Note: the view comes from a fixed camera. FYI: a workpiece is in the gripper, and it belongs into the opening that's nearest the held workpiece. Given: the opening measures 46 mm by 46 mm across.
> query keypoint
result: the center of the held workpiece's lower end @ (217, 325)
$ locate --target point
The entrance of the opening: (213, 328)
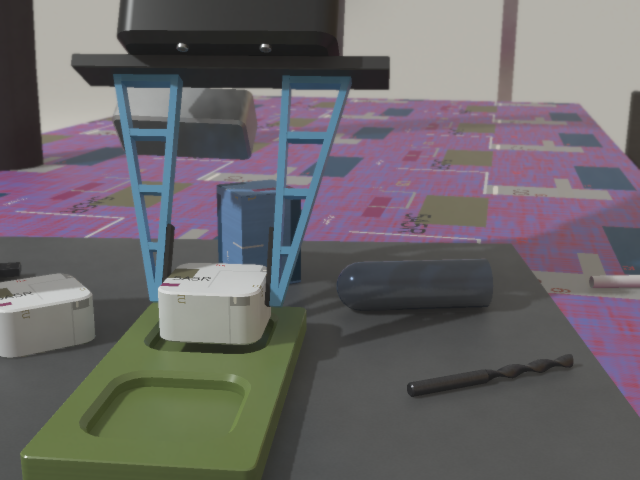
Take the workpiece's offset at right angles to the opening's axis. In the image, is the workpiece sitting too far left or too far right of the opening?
Right
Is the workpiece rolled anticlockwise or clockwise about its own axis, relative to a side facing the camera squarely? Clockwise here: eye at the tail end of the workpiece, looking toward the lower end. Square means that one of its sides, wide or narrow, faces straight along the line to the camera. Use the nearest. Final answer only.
Clockwise
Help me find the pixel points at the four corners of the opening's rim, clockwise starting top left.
(173, 307), (277, 311), (260, 353), (142, 347)
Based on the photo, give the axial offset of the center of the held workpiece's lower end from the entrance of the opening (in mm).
1 mm
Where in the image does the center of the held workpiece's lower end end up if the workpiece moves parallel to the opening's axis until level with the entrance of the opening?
(217, 329)
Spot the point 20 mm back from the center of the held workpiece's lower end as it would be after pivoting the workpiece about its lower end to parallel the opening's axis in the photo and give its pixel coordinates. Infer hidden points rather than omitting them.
(216, 279)
